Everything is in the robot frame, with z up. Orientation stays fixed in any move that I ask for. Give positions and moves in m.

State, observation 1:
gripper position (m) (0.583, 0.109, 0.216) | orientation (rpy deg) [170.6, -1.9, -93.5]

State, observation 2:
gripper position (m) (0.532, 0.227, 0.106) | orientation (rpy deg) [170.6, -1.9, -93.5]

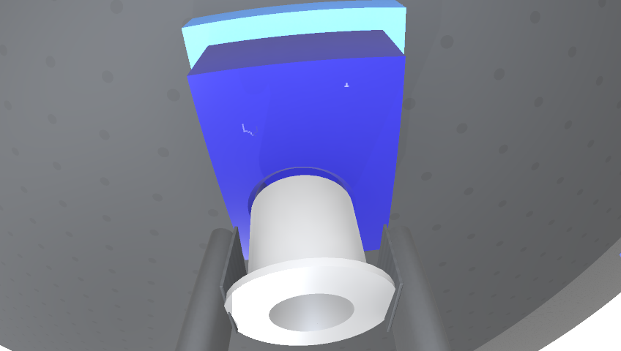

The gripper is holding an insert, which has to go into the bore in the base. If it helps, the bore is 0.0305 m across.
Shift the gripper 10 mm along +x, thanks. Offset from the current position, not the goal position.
(0.010, 0.000, 0.000)
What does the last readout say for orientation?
[170.6, -1.9, -93.5]
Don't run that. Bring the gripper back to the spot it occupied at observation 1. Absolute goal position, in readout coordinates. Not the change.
(0.583, 0.109, 0.216)
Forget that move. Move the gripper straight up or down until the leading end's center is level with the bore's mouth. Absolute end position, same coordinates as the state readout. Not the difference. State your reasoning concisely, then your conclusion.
Now at (0.532, 0.227, 0.106)
Move by (0.000, 0.000, -0.006)
x: 0.532 + 0.000 = 0.532
y: 0.227 + 0.000 = 0.227
z: 0.106 - 0.006 = 0.100
=> (0.532, 0.227, 0.100)
